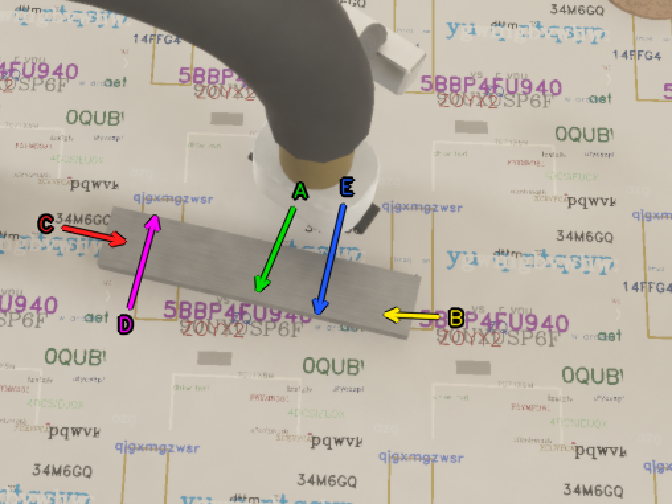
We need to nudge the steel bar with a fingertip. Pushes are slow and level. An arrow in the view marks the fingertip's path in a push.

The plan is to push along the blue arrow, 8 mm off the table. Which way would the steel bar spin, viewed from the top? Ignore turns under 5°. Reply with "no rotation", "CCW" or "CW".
CW

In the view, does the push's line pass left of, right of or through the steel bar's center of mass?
Right of it

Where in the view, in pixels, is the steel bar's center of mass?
(258, 272)

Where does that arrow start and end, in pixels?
From (343, 205) to (318, 311)
